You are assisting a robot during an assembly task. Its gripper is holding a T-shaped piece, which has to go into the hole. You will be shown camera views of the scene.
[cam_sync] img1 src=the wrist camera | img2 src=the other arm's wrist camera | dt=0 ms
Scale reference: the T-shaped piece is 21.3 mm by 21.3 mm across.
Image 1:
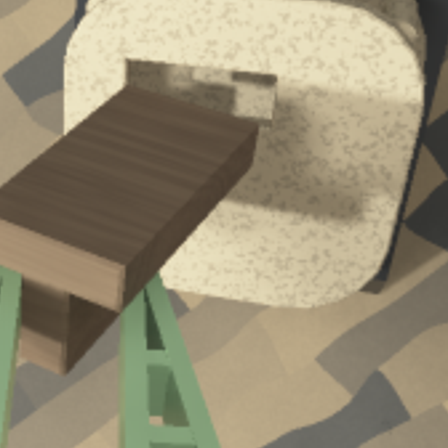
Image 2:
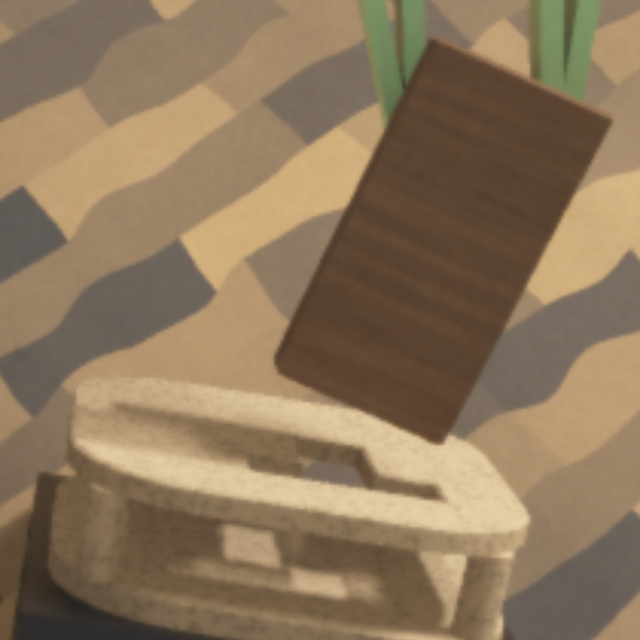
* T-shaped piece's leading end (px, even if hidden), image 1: (184, 164)
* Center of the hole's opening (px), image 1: (194, 134)
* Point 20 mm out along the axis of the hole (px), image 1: (169, 200)
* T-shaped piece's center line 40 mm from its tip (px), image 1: (47, 301)
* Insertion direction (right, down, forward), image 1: [0.31, -0.60, 0.74]
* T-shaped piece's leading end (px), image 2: (350, 391)
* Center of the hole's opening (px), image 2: (336, 461)
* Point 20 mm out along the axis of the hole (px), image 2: (370, 300)
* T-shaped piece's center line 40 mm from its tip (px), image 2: (506, 82)
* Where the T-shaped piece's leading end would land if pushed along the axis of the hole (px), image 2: (335, 459)
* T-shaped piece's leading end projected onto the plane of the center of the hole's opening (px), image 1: (194, 137)
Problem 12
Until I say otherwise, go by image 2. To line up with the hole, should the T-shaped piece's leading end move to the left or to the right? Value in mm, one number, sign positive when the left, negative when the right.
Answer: -0.1
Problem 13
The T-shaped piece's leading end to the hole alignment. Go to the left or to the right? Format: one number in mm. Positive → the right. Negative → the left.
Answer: 0.1
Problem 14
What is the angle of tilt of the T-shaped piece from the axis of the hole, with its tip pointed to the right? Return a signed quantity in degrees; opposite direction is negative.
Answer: -15
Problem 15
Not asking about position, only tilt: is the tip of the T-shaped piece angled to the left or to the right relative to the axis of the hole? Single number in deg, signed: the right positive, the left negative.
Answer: -15
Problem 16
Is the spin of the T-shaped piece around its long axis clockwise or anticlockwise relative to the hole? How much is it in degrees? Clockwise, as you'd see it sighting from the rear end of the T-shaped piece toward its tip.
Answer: Clockwise, 3 deg
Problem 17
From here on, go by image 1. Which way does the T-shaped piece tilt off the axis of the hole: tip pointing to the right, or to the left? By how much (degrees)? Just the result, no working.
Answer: Right, 14 deg
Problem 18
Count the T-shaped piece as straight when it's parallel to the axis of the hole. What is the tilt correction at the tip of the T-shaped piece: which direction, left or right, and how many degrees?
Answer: Left, 14°
